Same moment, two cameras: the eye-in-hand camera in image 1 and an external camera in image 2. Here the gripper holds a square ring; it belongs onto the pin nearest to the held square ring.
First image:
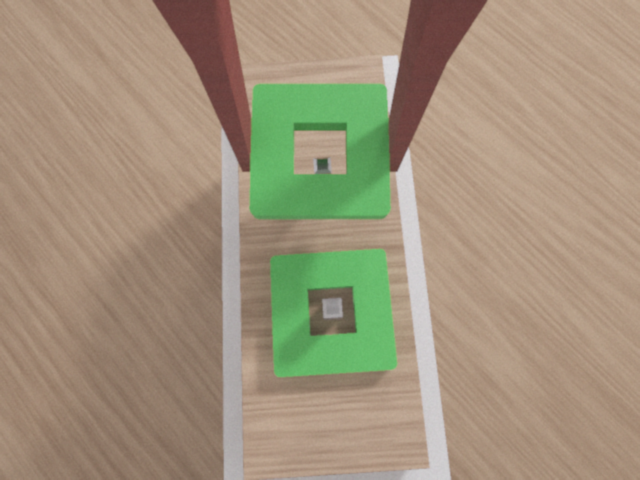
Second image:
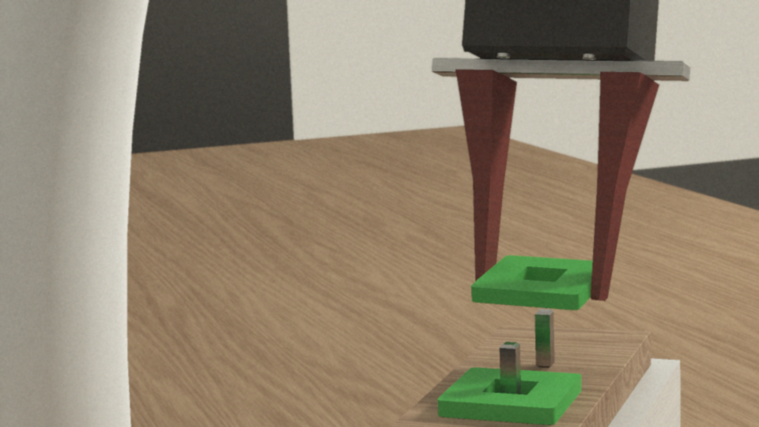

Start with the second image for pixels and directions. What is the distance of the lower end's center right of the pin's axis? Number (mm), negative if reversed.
-0.9
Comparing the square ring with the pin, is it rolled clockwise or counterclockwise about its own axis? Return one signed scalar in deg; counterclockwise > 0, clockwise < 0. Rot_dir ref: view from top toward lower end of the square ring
-3.7
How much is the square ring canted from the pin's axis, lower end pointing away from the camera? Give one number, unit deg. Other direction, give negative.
4.5
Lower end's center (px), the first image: (320,155)
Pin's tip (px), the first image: (322,164)
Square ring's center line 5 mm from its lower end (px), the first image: (320,149)
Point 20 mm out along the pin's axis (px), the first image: (321,136)
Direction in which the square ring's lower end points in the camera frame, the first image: [0.00, 0.15, 0.99]
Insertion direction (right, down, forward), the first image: [0.01, 0.23, 0.97]
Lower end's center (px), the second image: (541,289)
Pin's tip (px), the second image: (544,310)
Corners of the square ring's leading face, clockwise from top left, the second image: (470,302), (507,269), (610,277), (578,311)
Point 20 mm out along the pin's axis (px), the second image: (542,259)
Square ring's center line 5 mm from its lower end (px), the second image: (540,277)
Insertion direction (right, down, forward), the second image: [0.04, 0.98, 0.18]
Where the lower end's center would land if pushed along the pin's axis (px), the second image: (541,310)
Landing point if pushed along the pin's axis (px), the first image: (320,165)
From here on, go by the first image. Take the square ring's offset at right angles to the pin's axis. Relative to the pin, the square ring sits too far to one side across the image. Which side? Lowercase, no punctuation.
left
